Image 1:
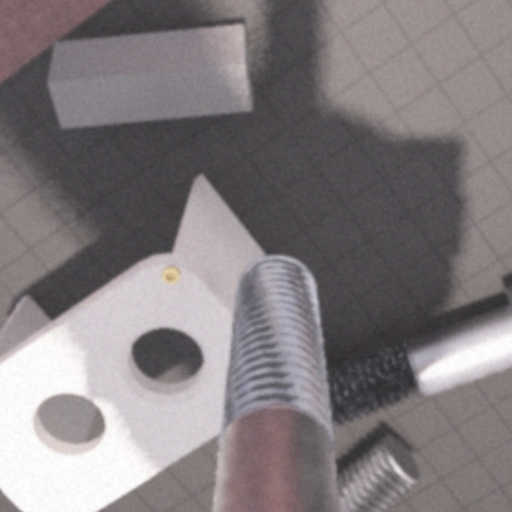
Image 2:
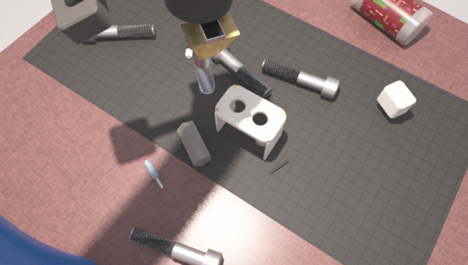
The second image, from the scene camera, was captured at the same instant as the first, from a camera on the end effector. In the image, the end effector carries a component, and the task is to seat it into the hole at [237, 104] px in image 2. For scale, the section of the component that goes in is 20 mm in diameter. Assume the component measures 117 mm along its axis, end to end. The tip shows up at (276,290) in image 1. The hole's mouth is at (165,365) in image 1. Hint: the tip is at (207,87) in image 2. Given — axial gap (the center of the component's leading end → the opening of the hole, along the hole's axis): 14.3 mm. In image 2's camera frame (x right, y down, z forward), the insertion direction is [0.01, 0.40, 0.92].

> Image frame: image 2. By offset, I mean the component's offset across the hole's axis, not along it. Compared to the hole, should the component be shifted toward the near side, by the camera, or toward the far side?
Toward the near side, 20.1 mm.
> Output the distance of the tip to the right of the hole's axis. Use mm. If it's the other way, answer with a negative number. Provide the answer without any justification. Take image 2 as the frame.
-37.8
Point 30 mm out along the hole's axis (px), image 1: (146,440)
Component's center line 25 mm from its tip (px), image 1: (276,347)
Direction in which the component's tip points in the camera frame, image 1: [0.00, -0.26, 0.97]
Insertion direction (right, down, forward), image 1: [0.00, -0.26, 0.97]
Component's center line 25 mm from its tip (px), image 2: (205,77)
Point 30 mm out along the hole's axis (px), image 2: (237,93)
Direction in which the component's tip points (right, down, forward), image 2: [0.01, 0.40, 0.92]
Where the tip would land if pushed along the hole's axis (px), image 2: (207,93)
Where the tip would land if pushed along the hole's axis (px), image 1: (276,263)
